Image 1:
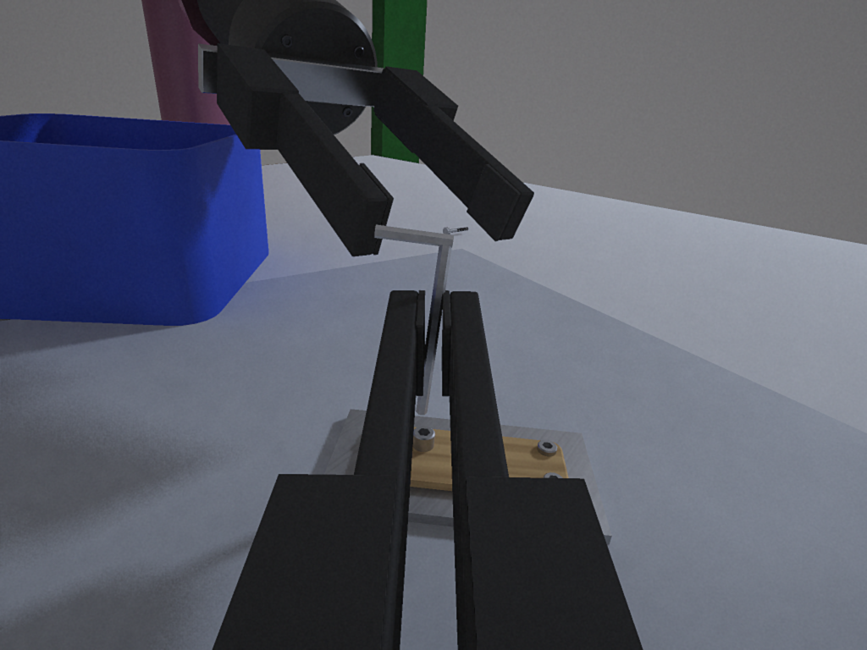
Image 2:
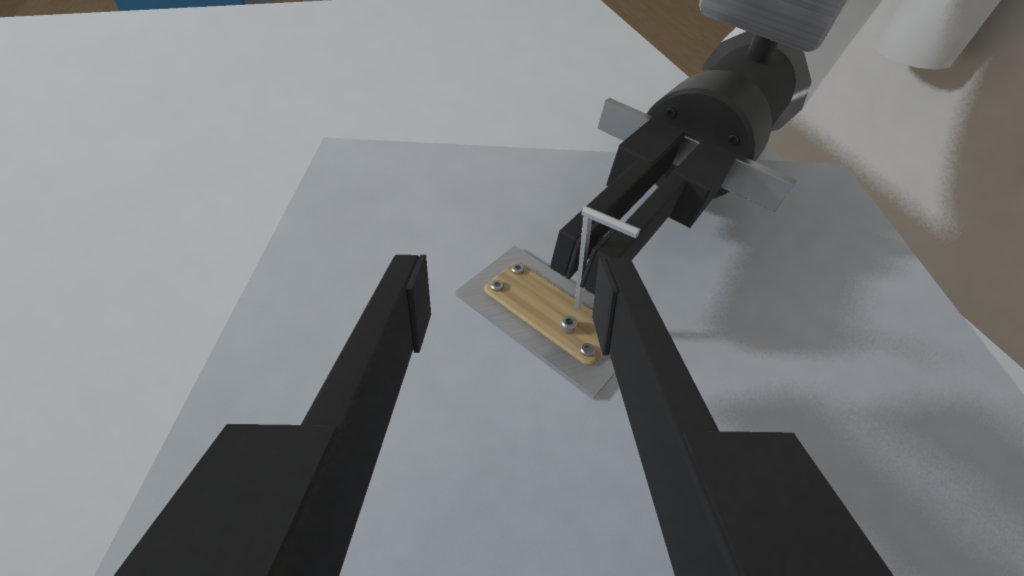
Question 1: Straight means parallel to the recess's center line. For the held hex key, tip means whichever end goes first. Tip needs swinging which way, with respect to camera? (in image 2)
Toward the camera.

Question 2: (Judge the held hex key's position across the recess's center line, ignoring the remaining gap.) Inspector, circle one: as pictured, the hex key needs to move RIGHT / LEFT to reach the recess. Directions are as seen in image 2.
Left

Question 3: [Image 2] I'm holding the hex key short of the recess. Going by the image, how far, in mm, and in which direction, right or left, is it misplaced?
2.1 mm, right

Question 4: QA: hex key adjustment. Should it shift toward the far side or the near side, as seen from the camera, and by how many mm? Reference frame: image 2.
Near side, 2.0 mm

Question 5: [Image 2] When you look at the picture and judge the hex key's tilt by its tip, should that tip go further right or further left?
The tip should go further left.
